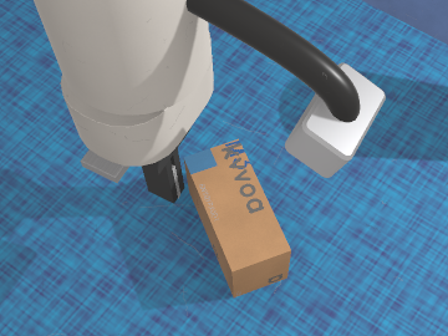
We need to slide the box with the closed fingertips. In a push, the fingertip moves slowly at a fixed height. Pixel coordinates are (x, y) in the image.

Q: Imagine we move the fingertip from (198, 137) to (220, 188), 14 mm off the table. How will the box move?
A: It slides along with almost no turn.
